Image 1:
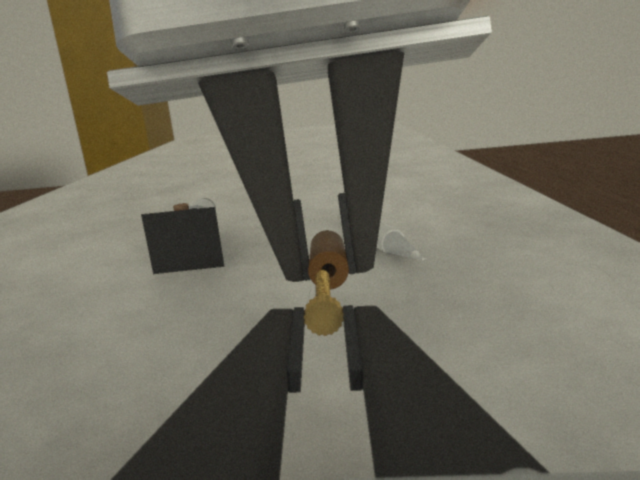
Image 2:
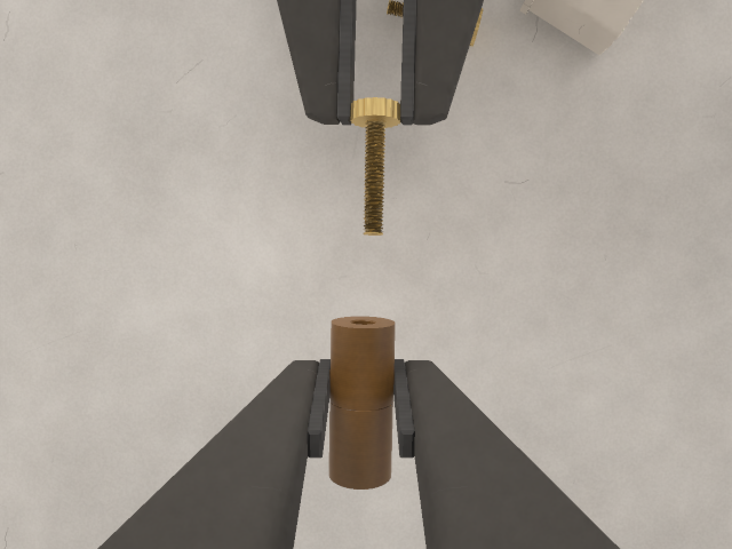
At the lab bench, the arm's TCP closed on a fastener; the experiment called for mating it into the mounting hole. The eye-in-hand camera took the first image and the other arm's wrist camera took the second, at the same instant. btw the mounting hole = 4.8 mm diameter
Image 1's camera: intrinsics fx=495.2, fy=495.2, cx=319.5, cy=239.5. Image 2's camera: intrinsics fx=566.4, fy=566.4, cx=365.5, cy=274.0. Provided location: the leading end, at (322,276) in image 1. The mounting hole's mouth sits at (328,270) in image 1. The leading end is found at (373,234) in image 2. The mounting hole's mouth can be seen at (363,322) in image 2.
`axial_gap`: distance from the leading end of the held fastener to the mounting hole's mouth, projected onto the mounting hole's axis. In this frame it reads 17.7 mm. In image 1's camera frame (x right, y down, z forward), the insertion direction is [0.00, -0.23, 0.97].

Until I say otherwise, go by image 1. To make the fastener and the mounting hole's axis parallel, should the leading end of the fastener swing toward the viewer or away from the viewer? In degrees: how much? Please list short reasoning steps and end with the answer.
If it were straight, the fastener would be seen about 18° from end-on
It's seen about 24° from end-on
Its tail end leans 24 - 18 = 6° away from the viewer, so its leading end points toward the viewer
Answer: 6° away
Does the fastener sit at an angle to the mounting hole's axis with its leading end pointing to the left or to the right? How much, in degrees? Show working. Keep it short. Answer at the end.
Leading end at (322,276)
20 mm back along its center line: (323,309)
If it were straight, that would be at (322,301)
The difference has a component of 0.7 px to the right
At about 4.06 px/mm, that's 0.7 / 4.06 = 0.2 mm
Its tail end leans asin(0.2 / 20) = 1° that way, so its leading end points to the left
Answer: 1° left
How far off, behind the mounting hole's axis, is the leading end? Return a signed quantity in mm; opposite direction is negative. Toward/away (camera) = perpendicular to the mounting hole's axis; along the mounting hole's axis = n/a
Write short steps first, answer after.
Image 1: leading end at (322,276), mounting hole at (328,270)
Image 2: leading end at (373,234), mounting hole at (363,322)
Let g be the gap along the axis, d the offset away from image 1's camera, and s the offset to the right in image 1
s ≈ -2.0 mm
In image 1 it looks 1.5 mm out along the axis: 0.29 g + 0.96 d + 0.02 s = 1.5
In image 2 it looks 16.6 mm out along the axis: 0.98 g + 0.19 d + 0.02 s = 16.6
Solving: g = 17.7 mm, d = -3.7 mm
Answer: -3.7
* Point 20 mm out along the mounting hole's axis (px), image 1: (329,291)
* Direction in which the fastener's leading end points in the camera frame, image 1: [-0.01, -0.34, 0.94]
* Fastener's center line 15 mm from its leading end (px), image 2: (374,156)
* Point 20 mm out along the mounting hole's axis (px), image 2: (365,222)
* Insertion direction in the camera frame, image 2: [-0.02, 0.99, 0.11]
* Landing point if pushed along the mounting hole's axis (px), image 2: (371,326)
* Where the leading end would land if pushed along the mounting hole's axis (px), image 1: (321,259)
